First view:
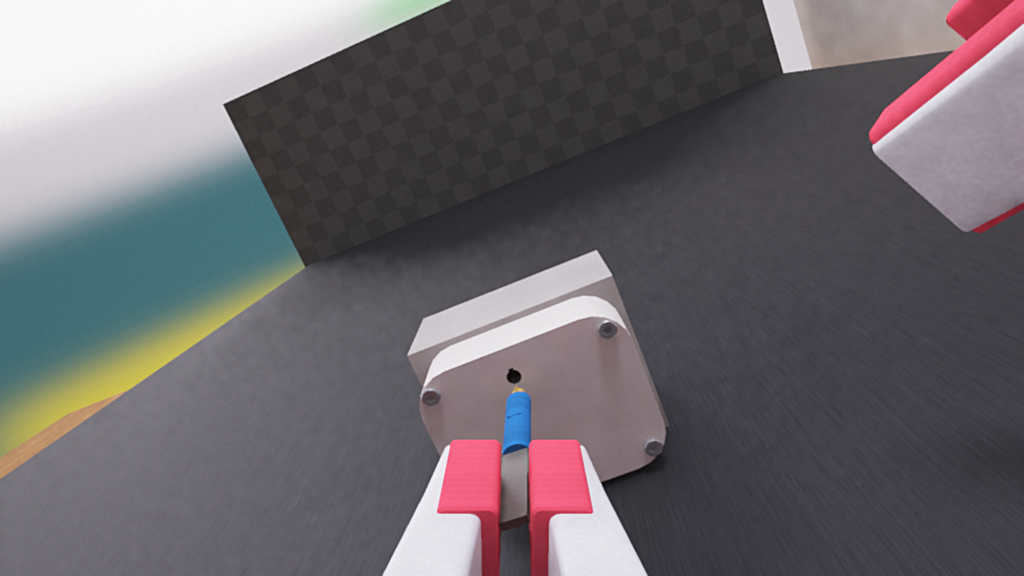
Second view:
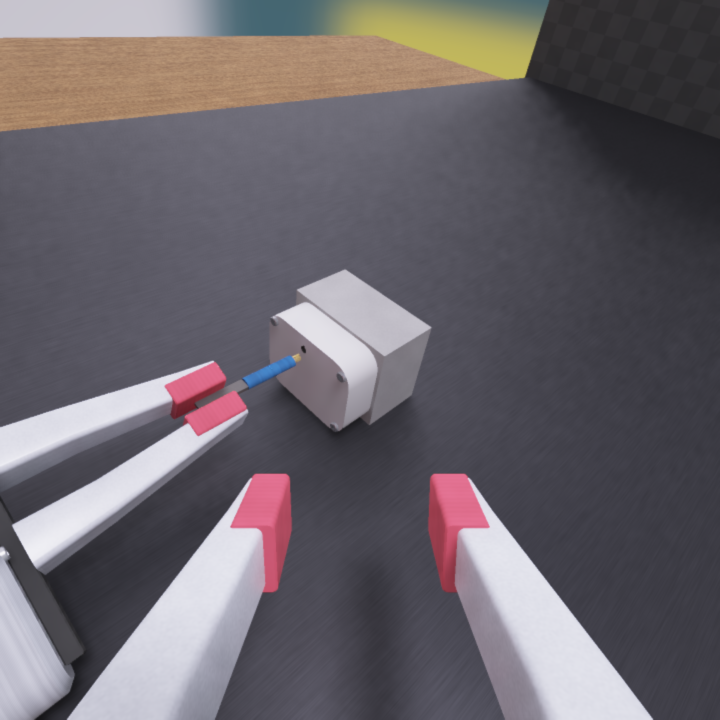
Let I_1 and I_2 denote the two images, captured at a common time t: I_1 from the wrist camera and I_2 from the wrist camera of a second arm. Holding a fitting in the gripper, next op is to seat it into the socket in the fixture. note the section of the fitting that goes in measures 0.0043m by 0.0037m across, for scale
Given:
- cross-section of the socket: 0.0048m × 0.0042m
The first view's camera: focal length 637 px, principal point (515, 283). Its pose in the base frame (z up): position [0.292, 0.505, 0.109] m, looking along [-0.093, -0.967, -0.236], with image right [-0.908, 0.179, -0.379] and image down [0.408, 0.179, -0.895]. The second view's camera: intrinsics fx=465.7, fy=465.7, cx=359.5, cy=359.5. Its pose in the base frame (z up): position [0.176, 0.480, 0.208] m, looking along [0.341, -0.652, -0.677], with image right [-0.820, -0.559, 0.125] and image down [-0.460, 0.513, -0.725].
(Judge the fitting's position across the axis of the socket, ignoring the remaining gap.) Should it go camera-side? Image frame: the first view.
Yes.
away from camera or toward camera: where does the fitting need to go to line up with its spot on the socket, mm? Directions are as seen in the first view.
toward camera, 4 mm
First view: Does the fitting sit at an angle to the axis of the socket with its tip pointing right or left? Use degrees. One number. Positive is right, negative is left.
+1.4
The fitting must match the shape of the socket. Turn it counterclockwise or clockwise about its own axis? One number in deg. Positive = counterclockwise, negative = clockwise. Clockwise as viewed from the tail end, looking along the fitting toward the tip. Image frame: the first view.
+2.1
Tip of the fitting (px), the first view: (518, 393)
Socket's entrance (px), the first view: (513, 376)
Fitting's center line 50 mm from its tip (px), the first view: (515, 498)
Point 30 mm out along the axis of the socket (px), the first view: (514, 426)
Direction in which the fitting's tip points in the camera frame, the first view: [0.02, -0.26, 0.97]
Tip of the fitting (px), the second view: (298, 357)
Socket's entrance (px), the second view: (303, 349)
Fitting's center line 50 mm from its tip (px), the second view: (213, 399)
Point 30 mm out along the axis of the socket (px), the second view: (255, 374)
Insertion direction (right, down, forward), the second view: [0.70, -0.42, 0.58]
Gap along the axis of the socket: 3 mm
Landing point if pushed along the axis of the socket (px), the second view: (303, 355)
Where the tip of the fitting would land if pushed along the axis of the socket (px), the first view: (518, 389)
